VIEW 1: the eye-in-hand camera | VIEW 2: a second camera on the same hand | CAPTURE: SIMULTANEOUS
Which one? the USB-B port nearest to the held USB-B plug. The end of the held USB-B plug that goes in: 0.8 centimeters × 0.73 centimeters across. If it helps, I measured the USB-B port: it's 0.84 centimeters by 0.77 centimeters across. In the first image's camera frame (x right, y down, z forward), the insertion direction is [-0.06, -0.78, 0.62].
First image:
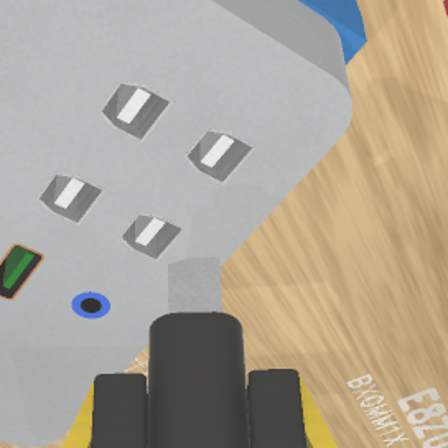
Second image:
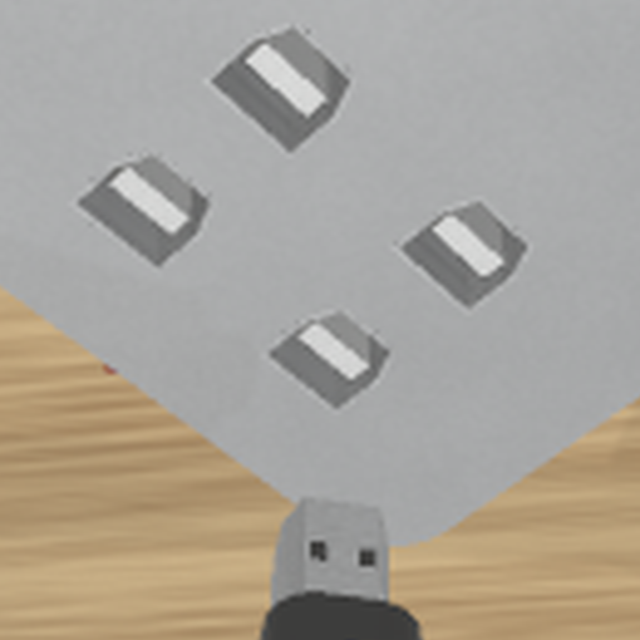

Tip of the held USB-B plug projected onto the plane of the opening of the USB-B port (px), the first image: (191, 159)
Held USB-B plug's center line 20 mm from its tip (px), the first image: (197, 383)
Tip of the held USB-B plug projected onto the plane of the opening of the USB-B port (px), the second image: (331, 315)
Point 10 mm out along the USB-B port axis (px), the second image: (334, 435)
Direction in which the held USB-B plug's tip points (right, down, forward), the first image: [-0.06, -0.77, 0.63]
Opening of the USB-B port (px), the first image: (217, 154)
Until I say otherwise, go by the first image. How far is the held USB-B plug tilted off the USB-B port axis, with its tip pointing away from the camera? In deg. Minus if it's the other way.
0
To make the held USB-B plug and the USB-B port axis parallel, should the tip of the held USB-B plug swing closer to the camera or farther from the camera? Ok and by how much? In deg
0 degrees
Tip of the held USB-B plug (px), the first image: (194, 276)
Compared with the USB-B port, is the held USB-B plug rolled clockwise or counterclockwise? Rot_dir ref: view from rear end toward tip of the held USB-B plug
Counterclockwise
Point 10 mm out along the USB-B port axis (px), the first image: (219, 196)
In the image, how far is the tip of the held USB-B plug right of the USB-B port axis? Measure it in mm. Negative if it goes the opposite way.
-4.2
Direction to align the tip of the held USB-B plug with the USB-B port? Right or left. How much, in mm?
4.2 mm right
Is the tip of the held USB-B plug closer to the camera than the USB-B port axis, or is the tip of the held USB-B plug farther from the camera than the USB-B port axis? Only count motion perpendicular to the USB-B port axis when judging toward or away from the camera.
Farther
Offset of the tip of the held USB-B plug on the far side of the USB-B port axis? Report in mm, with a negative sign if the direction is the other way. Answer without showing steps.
0.9
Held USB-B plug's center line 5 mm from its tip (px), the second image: (333, 583)
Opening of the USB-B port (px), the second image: (333, 357)
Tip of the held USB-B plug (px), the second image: (333, 535)
